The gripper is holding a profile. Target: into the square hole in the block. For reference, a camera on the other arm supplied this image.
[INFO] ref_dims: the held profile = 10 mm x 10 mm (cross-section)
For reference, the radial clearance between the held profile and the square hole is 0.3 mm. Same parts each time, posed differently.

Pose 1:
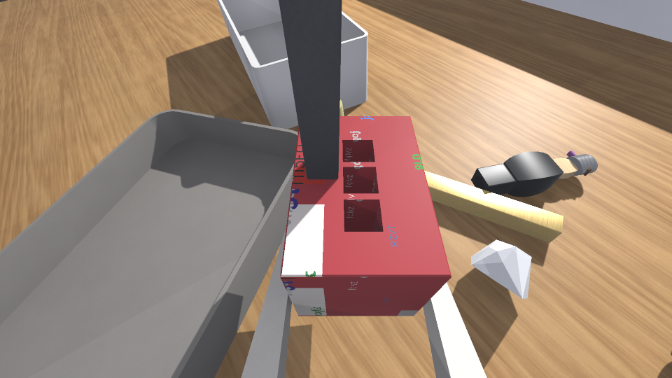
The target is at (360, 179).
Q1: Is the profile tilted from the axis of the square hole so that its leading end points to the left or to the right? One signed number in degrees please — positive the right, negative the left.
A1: 0

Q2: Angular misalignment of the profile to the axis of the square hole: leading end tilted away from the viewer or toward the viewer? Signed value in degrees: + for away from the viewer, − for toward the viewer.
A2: 6

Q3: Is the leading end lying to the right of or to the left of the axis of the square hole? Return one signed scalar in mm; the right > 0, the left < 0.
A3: -11.9

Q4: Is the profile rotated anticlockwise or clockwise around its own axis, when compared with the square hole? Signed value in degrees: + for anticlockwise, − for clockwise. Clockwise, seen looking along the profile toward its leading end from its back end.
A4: 0
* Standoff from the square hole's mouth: 0.6 mm

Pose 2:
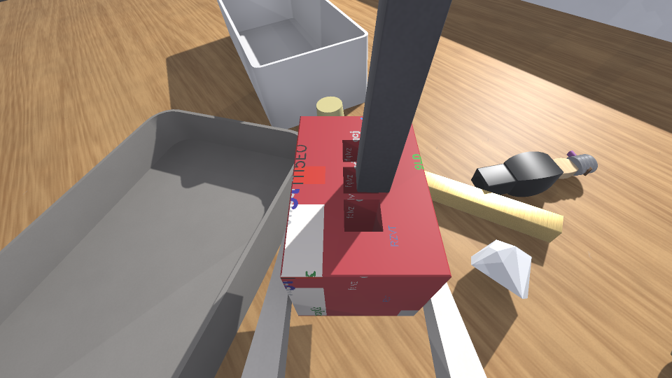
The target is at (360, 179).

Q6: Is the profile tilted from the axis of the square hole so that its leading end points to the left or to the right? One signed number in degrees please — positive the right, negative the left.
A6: -2

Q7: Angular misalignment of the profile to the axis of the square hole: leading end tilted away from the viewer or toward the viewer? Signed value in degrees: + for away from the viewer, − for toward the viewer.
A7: 1

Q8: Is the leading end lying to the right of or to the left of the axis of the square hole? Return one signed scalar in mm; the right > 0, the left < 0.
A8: 3.7

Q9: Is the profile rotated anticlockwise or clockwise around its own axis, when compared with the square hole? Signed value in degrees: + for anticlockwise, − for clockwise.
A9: 0
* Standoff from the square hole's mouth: 0.4 mm

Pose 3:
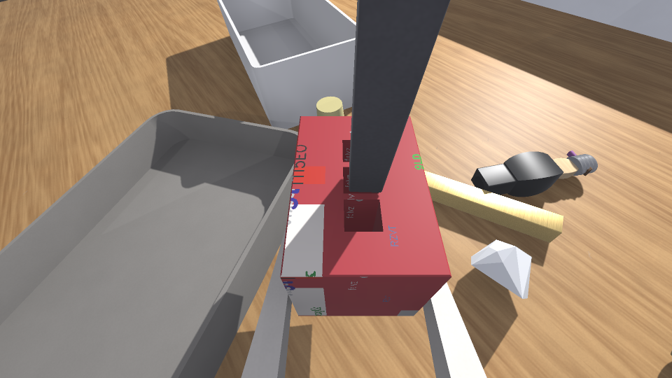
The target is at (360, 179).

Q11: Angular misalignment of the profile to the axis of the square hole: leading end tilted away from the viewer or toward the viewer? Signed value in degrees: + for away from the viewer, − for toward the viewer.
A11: 15

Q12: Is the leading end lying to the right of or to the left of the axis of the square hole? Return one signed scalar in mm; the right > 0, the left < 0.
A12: 1.5

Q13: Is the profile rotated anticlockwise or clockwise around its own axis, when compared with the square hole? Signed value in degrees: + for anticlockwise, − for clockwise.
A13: -2
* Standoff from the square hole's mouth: 2.2 mm

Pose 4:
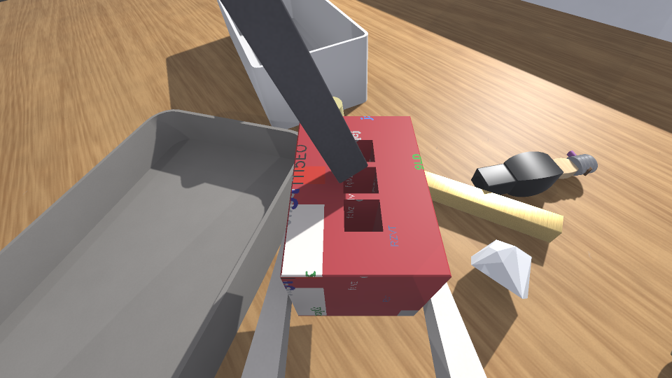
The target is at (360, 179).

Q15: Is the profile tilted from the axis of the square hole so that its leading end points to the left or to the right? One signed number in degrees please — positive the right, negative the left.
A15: 27

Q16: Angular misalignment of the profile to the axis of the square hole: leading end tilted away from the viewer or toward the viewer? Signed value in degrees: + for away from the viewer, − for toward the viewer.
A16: -6

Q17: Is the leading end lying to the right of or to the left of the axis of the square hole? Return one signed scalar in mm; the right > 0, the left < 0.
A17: -3.9

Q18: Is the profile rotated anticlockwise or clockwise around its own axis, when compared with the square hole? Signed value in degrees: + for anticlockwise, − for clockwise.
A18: 21
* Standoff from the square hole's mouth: 4.1 mm

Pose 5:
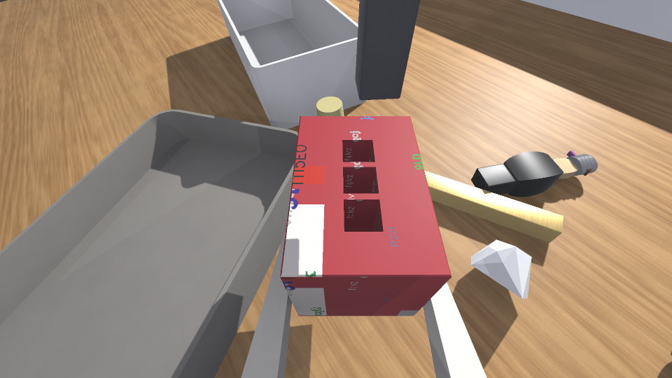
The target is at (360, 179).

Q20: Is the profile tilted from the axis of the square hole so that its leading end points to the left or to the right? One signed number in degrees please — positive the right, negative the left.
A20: 0

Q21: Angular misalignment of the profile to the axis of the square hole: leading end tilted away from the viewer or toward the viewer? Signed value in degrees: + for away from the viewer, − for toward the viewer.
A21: 0

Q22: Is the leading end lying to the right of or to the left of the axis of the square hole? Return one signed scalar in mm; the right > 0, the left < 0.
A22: 1.5

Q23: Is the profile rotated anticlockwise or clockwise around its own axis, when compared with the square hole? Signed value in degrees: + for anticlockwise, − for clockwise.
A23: 4
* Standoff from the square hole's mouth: 27.2 mm

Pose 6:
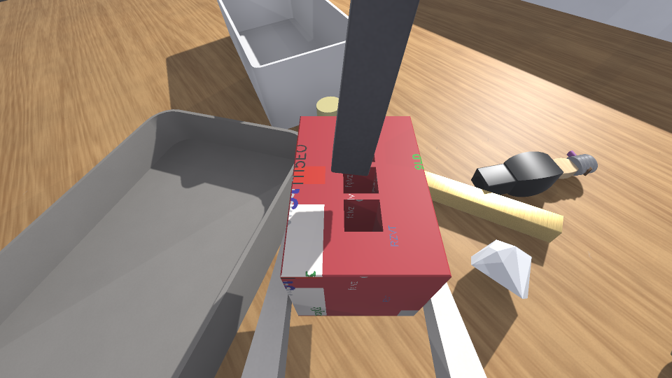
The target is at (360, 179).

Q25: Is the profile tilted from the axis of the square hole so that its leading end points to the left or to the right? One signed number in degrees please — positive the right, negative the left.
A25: -5

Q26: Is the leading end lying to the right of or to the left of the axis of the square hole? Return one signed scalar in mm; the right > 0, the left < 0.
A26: -3.4

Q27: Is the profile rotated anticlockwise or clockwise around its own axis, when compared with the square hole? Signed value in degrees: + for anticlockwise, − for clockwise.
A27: -3
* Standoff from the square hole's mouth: 11.6 mm

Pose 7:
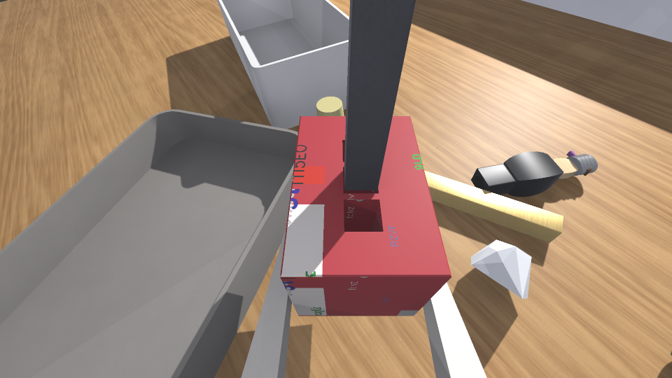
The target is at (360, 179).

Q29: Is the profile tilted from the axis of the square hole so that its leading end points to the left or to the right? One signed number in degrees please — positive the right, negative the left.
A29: 0

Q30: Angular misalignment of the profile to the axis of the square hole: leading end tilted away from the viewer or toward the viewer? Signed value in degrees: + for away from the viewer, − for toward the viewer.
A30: 0

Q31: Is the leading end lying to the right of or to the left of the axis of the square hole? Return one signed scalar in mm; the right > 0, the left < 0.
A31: 0.0

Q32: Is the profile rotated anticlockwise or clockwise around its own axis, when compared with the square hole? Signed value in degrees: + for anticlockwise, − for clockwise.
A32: 0
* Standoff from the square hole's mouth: 1.1 mm

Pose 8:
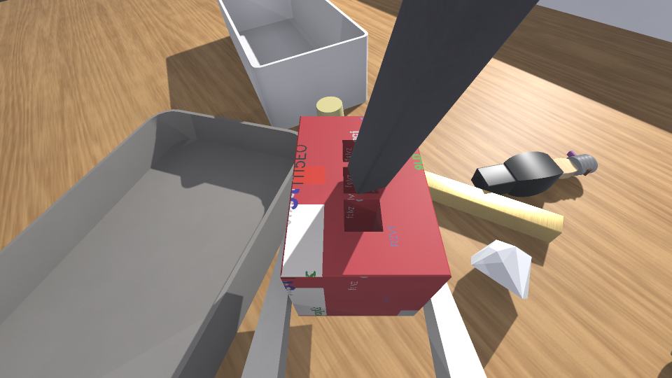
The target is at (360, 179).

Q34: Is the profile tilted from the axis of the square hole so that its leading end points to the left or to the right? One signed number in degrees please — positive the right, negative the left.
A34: -8

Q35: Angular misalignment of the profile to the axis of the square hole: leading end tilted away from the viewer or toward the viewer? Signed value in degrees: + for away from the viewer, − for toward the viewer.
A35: 18

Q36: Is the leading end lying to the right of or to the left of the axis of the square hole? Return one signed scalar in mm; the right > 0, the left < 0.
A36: 1.9

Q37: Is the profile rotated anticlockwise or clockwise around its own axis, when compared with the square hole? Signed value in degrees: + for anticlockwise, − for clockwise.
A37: 18
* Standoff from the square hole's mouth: 1.9 mm
